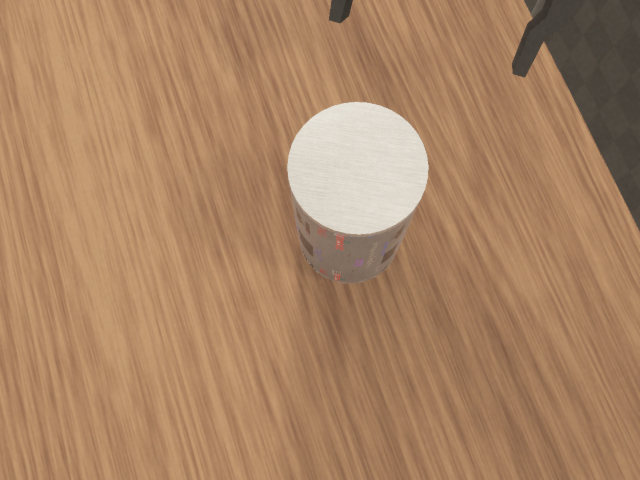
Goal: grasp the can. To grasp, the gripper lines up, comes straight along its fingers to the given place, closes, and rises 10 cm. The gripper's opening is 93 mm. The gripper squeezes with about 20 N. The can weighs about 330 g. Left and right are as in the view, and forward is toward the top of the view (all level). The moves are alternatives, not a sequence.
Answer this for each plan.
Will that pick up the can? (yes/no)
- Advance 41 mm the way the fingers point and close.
no
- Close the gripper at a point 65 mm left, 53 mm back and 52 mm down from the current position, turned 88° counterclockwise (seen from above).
no
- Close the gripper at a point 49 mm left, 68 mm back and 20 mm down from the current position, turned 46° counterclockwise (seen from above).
yes
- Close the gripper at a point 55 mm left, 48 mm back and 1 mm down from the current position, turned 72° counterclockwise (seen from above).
no
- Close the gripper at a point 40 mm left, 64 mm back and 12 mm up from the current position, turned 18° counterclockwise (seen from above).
yes
